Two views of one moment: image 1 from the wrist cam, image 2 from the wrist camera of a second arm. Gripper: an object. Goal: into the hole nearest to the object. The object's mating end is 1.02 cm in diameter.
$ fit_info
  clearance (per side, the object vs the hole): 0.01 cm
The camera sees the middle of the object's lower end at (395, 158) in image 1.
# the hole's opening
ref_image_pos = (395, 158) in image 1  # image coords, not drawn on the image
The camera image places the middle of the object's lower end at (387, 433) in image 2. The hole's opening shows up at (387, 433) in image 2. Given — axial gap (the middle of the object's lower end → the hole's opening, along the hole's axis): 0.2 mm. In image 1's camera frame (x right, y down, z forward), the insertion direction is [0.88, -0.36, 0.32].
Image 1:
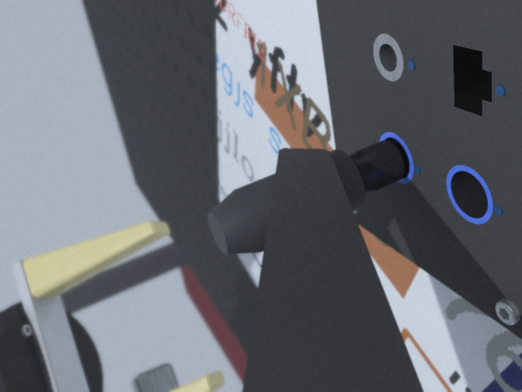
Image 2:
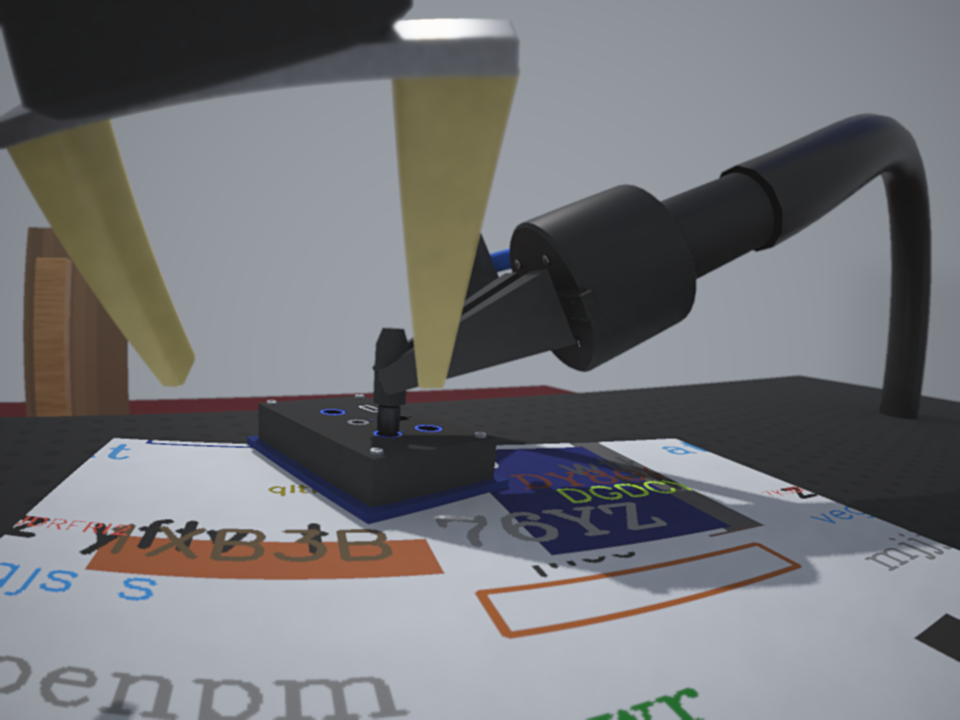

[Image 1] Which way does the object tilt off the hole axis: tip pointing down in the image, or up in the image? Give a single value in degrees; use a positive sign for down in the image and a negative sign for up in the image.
0

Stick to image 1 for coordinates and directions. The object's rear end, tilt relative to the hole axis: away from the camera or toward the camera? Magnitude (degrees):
0 degrees

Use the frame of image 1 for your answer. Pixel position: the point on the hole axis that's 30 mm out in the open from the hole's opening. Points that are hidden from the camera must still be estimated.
(285, 204)

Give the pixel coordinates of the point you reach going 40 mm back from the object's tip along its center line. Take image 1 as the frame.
(245, 222)

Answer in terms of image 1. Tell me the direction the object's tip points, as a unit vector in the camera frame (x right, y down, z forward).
[0.88, -0.36, 0.32]

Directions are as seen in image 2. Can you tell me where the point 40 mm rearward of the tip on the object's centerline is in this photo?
(392, 343)

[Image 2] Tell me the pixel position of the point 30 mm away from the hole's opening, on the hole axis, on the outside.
(390, 366)

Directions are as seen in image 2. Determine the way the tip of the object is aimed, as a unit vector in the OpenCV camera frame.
[-0.07, 0.99, 0.10]

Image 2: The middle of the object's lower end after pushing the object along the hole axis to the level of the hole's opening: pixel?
(387, 433)

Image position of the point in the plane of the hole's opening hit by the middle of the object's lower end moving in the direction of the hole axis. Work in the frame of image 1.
(395, 158)

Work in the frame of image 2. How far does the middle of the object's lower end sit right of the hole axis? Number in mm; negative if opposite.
0.1
